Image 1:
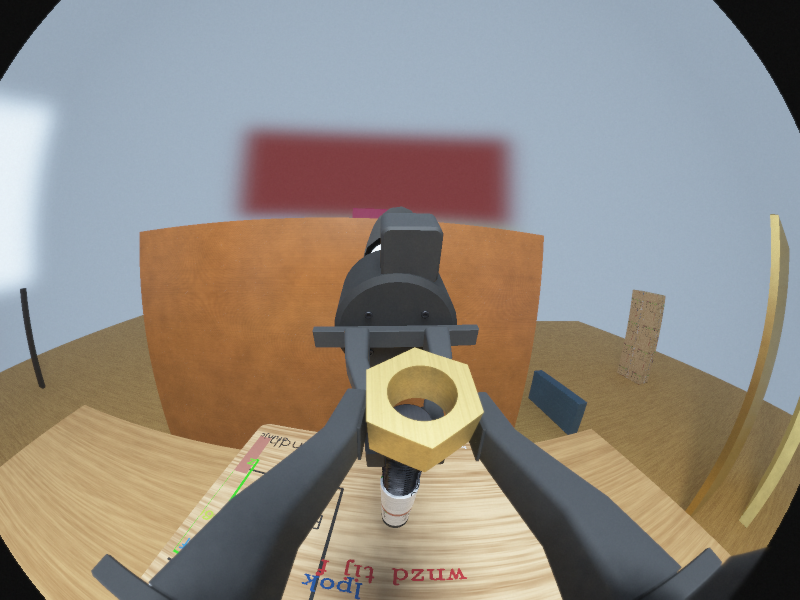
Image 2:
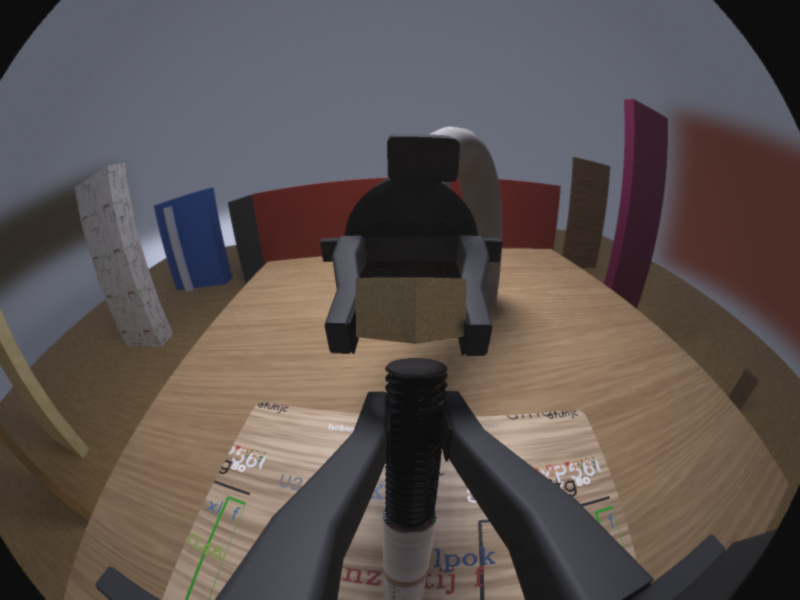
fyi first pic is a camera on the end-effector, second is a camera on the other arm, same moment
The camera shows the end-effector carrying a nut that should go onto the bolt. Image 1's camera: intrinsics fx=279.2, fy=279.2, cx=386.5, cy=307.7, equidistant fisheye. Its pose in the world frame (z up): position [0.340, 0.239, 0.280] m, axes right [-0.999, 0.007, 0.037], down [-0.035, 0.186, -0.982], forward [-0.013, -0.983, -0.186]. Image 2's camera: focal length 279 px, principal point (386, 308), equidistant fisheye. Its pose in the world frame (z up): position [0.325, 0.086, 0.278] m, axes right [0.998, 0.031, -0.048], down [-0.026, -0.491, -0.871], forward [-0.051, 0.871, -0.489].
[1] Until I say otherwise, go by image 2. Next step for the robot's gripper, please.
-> Shift the nut 2.7 mm right and 5.1 mm towards the camera. Then slide it straight on.
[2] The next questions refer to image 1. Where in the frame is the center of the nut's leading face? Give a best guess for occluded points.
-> (417, 422)
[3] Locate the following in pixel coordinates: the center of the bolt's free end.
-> (407, 423)
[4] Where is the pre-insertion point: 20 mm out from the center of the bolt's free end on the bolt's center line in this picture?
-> (411, 391)
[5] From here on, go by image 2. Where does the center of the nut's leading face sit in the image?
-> (408, 331)
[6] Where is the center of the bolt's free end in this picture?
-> (416, 365)
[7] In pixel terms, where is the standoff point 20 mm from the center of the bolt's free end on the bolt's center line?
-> (417, 300)
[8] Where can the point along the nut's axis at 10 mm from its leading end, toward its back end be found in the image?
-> (409, 300)
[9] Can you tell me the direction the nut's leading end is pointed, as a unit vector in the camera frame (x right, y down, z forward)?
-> [0.00, 1.00, 0.09]
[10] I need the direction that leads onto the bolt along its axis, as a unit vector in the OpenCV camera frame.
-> [0.00, 1.00, 0.09]
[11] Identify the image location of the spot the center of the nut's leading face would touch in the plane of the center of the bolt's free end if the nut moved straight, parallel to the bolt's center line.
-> (408, 361)
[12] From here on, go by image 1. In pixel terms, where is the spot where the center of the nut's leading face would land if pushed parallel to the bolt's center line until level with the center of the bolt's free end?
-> (415, 435)
